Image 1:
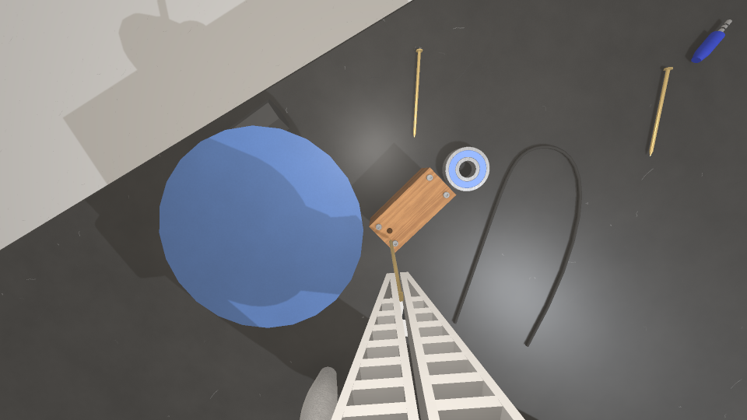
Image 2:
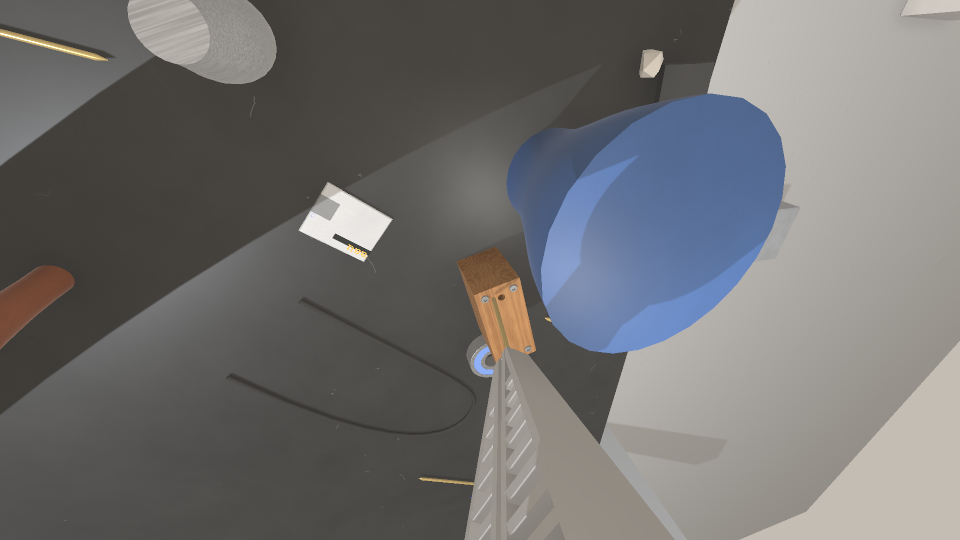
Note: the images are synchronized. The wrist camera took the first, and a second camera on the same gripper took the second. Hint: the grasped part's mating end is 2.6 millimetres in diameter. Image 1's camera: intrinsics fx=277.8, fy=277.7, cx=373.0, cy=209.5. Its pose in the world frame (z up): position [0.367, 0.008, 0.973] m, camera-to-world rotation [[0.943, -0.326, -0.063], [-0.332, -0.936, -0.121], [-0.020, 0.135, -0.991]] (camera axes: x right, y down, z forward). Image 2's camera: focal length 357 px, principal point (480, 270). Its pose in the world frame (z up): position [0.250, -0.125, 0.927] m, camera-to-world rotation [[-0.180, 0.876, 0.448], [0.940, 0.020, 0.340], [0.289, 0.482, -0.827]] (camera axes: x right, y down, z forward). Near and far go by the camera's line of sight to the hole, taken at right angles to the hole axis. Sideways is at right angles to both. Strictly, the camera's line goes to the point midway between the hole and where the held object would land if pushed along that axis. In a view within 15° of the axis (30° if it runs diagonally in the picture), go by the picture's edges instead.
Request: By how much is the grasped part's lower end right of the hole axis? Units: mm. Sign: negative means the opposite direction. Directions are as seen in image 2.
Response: -4.2
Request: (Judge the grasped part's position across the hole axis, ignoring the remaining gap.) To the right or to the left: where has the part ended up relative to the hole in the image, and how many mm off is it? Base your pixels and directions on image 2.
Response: To the left, 4.2 mm
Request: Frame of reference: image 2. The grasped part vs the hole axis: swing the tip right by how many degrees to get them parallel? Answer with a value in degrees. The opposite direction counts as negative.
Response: -8
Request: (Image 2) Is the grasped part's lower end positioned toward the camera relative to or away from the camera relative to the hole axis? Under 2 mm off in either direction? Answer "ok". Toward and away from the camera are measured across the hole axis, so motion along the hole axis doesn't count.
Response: Toward
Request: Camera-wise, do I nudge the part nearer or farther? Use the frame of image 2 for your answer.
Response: farther
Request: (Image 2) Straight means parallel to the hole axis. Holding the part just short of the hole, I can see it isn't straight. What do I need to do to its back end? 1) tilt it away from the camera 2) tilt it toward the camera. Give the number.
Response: 1
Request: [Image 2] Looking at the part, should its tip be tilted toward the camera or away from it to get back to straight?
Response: toward
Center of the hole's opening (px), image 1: (389, 230)
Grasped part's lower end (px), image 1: (390, 239)
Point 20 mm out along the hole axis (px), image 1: (390, 236)
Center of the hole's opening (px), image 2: (501, 297)
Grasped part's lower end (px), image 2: (493, 296)
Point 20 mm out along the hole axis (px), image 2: (513, 316)
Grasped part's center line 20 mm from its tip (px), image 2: (498, 314)
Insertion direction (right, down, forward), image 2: [-0.29, -0.48, 0.83]
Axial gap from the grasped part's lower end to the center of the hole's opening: 1.3 mm
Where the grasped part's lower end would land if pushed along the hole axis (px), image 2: (492, 295)
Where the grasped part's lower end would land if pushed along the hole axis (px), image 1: (390, 239)
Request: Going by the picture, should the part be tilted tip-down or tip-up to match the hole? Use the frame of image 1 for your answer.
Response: tip-down
